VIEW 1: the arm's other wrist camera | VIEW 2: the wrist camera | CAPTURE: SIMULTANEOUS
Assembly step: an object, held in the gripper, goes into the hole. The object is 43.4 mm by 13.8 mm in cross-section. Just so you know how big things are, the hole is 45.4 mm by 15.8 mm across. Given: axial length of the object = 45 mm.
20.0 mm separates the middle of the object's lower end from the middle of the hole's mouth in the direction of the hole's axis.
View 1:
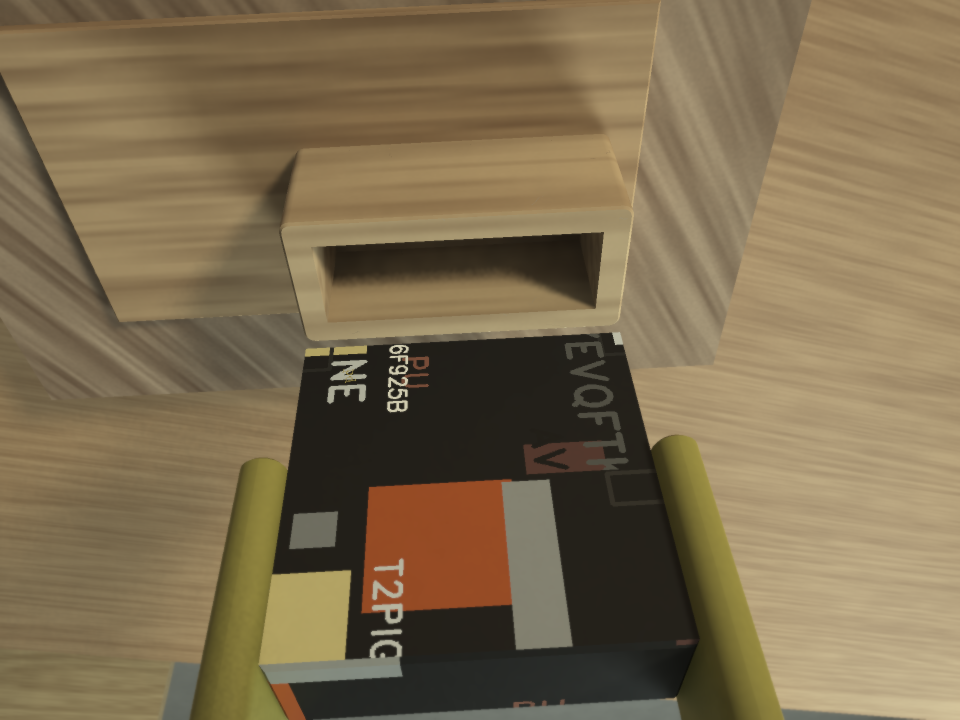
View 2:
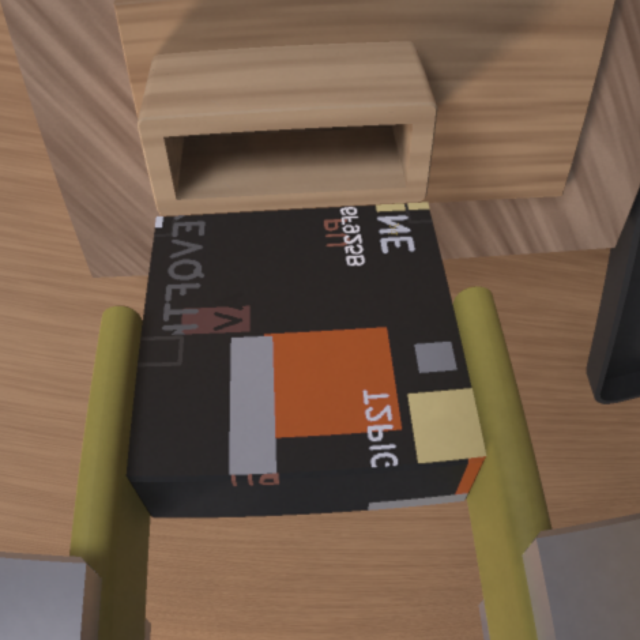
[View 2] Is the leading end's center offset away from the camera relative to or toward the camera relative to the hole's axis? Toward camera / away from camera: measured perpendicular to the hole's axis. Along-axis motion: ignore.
toward
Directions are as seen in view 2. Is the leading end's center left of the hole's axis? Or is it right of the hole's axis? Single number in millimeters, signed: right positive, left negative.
0.0
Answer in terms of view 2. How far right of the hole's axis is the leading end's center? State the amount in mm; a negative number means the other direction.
0.0
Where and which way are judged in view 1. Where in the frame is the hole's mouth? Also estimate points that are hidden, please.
(459, 279)
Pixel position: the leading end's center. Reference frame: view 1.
(465, 372)
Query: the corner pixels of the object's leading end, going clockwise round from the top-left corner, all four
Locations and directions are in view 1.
(311, 348), (614, 332), (606, 393), (326, 409)
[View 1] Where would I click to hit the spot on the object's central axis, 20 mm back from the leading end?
(471, 485)
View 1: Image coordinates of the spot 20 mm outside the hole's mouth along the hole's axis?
(464, 367)
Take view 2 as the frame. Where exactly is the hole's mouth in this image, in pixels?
(289, 162)
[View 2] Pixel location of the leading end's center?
(293, 236)
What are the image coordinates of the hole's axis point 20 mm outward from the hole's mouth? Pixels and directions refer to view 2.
(294, 240)
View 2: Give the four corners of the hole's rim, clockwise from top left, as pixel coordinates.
(163, 136), (412, 123), (406, 187), (176, 200)
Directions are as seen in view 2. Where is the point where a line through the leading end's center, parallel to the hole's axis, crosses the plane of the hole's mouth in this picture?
(289, 158)
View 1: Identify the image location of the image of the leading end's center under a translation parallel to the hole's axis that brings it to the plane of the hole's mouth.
(460, 283)
